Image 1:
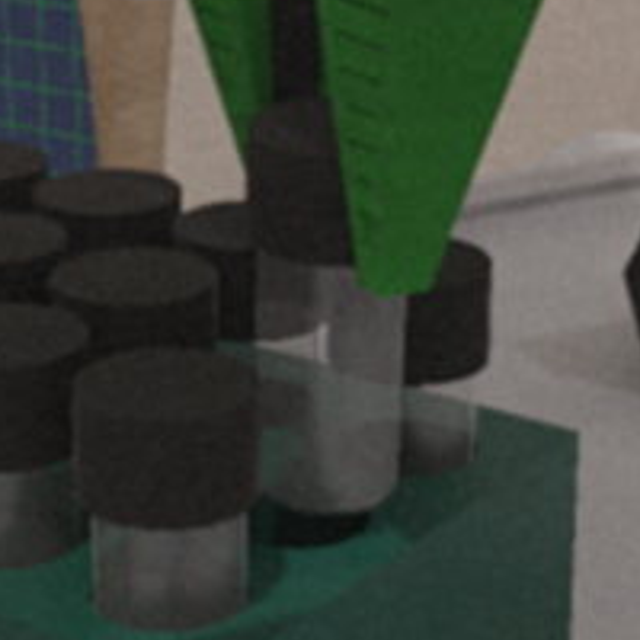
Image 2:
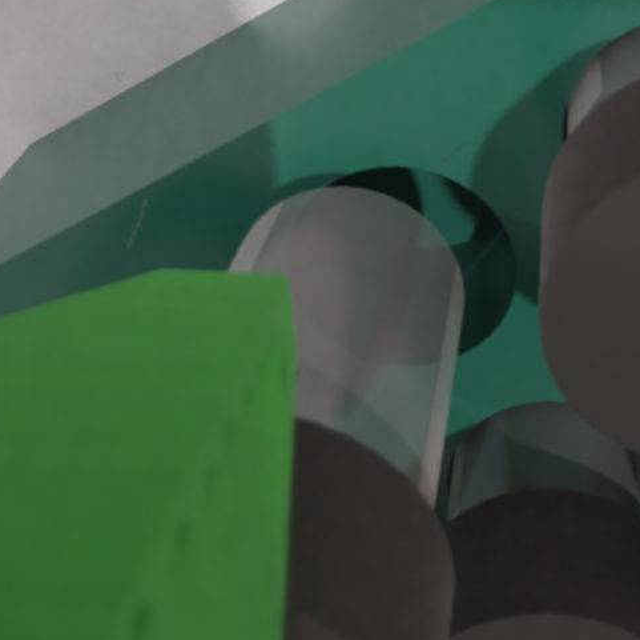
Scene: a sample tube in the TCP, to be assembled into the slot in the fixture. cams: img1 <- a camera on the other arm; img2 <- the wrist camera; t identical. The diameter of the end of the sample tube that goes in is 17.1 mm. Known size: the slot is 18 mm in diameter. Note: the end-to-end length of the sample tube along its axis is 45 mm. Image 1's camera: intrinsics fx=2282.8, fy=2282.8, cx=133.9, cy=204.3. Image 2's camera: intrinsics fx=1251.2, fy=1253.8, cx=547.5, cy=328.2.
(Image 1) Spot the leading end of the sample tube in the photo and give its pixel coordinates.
[323, 484]
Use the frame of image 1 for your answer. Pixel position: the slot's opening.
[295, 515]
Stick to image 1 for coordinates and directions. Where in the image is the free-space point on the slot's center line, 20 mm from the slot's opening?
[295, 360]
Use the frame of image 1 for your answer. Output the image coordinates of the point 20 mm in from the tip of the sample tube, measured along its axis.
[329, 332]
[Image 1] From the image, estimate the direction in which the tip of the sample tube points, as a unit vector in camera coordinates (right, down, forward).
[0.00, 0.93, 0.37]
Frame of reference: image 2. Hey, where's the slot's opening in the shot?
[402, 271]
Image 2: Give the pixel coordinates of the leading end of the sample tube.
[351, 286]
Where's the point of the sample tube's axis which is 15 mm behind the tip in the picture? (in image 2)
[317, 393]
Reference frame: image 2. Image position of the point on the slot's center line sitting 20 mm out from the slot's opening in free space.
[368, 426]
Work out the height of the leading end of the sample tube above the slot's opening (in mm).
3.7
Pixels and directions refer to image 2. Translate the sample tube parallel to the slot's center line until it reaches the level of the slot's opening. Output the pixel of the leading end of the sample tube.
[358, 262]
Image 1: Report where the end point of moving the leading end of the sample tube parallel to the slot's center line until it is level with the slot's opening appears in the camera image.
[323, 512]
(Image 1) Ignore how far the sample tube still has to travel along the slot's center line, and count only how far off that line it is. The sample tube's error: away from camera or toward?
Away from the camera.
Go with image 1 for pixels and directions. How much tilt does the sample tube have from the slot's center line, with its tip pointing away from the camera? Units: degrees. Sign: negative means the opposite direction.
+3.1
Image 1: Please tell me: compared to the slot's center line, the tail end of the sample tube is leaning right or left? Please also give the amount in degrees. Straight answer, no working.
1.7° right
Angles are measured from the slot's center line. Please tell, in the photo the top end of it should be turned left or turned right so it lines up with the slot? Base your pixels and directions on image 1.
left
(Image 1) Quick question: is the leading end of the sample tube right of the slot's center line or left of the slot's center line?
Right
